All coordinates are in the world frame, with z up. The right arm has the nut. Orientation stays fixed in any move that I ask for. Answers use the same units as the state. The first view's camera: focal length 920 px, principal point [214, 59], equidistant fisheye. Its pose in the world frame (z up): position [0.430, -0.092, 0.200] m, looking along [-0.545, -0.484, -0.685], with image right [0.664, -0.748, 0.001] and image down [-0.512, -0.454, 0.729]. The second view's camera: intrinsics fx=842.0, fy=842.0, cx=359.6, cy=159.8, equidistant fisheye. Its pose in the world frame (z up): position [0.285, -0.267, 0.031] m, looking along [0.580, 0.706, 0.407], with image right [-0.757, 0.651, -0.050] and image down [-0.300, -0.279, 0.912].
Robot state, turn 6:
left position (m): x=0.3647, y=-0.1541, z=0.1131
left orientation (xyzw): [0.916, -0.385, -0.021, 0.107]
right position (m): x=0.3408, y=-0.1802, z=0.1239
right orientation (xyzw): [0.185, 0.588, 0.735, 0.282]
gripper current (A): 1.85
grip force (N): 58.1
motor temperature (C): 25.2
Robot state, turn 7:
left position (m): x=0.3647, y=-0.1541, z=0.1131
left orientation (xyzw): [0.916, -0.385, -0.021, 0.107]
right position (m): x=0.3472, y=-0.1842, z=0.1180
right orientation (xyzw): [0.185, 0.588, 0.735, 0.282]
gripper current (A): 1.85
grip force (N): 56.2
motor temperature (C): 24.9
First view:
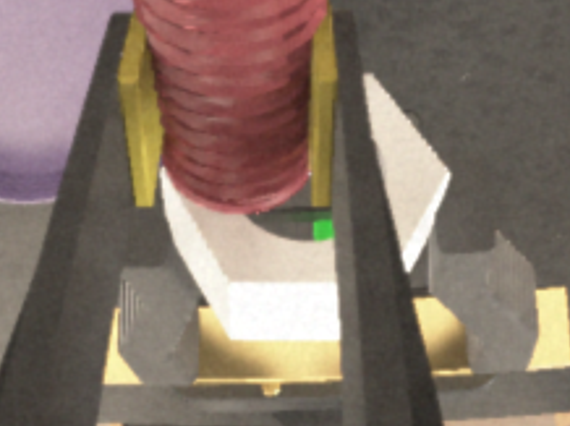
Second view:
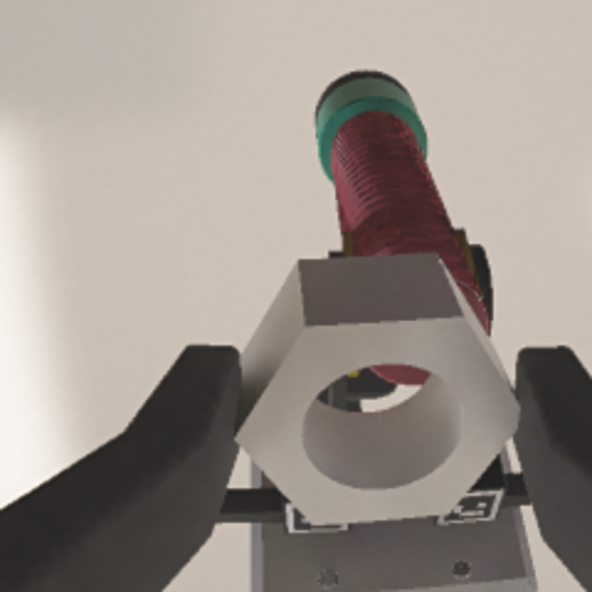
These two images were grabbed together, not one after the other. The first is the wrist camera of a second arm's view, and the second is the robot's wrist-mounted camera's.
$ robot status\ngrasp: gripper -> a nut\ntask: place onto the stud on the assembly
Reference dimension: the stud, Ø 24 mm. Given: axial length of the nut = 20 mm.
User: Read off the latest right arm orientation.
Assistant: [0.185, 0.588, 0.735, 0.282]
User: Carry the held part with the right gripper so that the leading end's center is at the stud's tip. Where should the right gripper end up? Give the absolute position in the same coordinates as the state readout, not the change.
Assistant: x=0.3423, y=-0.1749, z=0.1161
